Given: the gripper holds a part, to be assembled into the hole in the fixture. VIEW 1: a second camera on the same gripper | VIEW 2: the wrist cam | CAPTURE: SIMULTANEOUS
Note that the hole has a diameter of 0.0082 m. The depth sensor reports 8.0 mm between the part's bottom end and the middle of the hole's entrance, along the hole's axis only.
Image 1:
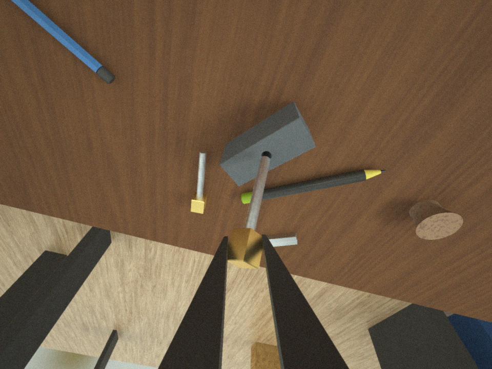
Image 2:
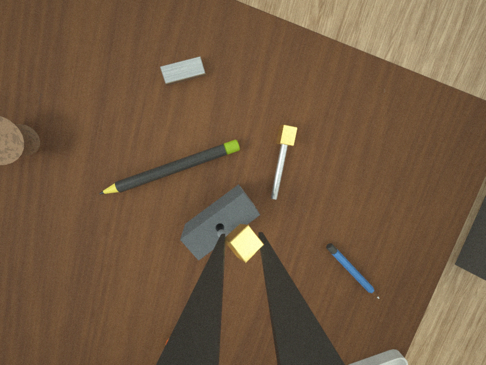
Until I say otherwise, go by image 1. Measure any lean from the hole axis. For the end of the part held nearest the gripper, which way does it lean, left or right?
left

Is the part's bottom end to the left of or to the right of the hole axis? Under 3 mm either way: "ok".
ok

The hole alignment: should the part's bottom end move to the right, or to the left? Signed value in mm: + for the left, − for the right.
-0.6

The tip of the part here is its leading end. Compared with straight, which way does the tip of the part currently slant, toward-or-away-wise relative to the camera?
Toward the camera

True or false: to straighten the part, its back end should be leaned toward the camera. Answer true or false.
true
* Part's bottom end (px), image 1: [265, 158]
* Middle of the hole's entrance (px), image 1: [266, 155]
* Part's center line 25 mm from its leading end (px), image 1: [259, 186]
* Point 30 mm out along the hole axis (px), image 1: [266, 178]
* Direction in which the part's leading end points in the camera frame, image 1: [0.23, -0.81, 0.53]
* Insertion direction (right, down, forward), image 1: [0.08, -0.59, 0.80]
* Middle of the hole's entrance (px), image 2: [219, 227]
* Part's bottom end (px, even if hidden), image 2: [221, 233]
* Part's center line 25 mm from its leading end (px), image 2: [227, 235]
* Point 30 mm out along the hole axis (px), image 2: [221, 243]
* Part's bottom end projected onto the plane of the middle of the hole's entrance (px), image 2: [220, 229]
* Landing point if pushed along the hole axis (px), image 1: [265, 153]
